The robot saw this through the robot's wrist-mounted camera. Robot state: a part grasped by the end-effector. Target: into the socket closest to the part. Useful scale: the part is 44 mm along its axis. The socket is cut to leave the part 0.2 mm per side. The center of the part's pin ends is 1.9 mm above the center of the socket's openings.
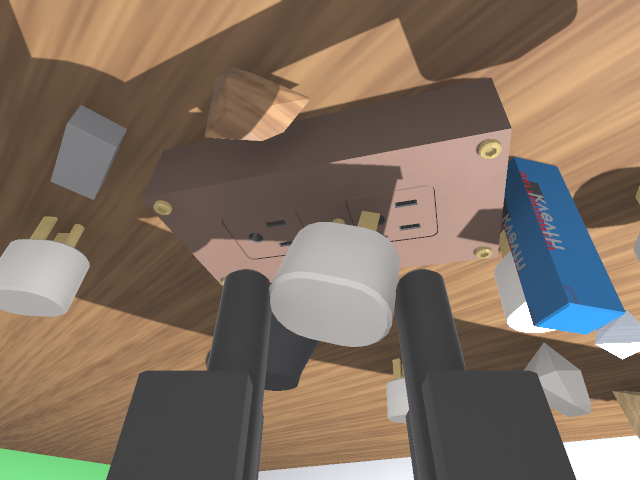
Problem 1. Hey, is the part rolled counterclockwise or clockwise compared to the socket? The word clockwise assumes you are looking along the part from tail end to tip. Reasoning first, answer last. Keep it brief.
Across its tip, its midline runs from (332,222) to (377,229)
Matched to the socket, that would run from (333,227) to (377,224)
So it's rolled about 16° clockwise
Final answer: clockwise

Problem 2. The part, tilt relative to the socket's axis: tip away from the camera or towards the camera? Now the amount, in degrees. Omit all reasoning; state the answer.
away, 17°

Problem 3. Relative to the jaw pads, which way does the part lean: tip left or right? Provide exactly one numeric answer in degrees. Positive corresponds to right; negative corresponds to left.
14

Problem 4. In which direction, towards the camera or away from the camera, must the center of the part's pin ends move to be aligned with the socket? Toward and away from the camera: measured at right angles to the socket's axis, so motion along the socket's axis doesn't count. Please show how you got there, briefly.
Tip at (354,225), socket at (393,217)
Gap along the axis ≈ 1.9 mm
Pushed straight in, it lands at (354,222)
Its miss has a component of 2.3 px away from the camera
Scale that way ≈ 1.81 px/mm
Offset = 2.3 / 1.81 = 1.3 mm
Final answer: towards

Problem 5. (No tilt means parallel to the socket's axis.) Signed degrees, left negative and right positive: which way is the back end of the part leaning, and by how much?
-9°

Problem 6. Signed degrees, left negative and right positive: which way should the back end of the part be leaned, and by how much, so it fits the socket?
+9°

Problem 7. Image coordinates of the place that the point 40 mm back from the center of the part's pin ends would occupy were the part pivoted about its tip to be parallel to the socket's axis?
(354,328)
